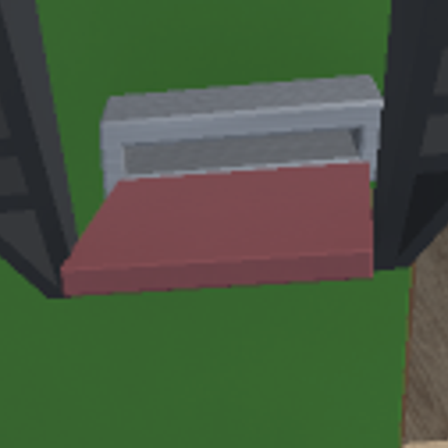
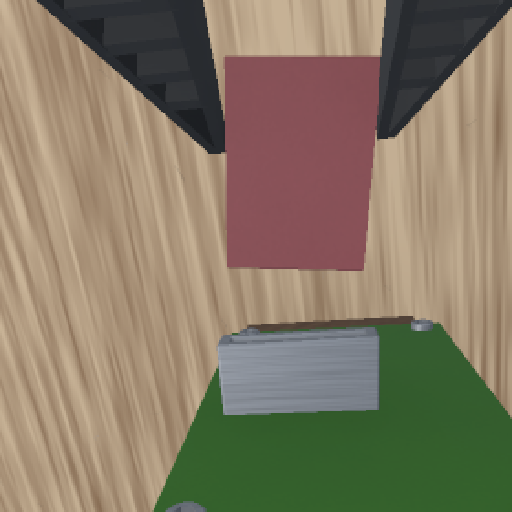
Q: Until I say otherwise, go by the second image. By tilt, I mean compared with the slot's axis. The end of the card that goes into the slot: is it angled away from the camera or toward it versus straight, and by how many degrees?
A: Away from the camera, 2.1°

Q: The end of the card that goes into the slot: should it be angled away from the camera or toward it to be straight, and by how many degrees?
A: Toward the camera, 2.1°

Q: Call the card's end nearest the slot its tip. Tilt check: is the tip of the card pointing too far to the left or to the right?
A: left

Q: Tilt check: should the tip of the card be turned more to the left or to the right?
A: right
